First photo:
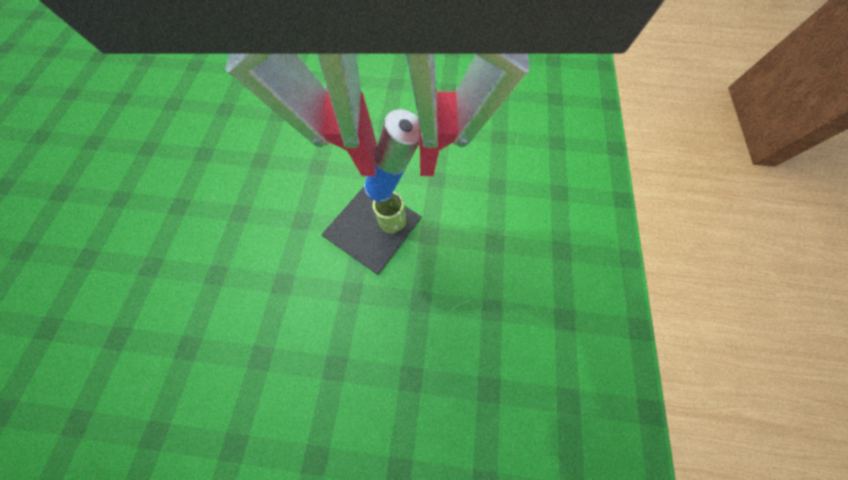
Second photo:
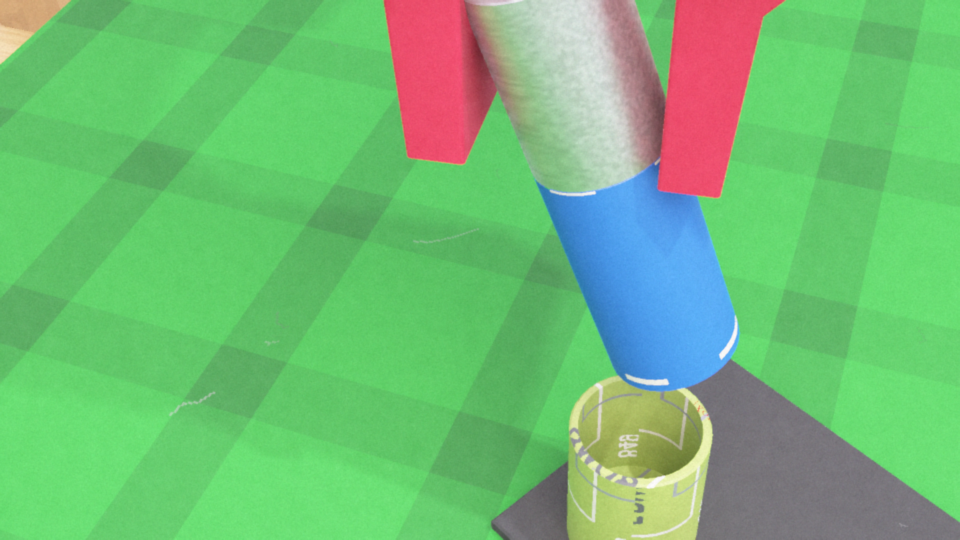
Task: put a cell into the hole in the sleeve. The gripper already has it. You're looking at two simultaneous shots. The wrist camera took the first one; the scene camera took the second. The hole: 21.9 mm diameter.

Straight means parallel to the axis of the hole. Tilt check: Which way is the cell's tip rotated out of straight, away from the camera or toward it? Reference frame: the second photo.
The tip is rotated 3° toward the camera.

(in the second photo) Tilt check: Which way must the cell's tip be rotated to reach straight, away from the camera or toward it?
The tip must be rotated 3° away from the camera.

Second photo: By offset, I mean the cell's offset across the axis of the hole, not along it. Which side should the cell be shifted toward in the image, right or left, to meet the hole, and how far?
Left, 4.2 mm

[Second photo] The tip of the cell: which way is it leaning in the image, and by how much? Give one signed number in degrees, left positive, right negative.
-19°

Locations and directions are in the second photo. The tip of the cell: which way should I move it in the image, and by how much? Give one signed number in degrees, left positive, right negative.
19°
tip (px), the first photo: x=378, y=188
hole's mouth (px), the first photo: x=388, y=204
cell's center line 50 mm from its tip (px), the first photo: x=395, y=148
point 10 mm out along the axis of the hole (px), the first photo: x=386, y=198
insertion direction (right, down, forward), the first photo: [0.00, 0.35, 0.94]
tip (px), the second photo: x=674, y=344
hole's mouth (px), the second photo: x=640, y=426
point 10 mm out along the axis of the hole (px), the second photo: x=643, y=390
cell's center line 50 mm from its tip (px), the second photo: x=580, y=87
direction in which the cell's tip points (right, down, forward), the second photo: [0.35, 0.73, 0.58]
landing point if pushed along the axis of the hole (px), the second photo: x=664, y=432
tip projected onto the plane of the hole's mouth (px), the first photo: x=382, y=203

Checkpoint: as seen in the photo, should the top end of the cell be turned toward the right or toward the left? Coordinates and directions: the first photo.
left
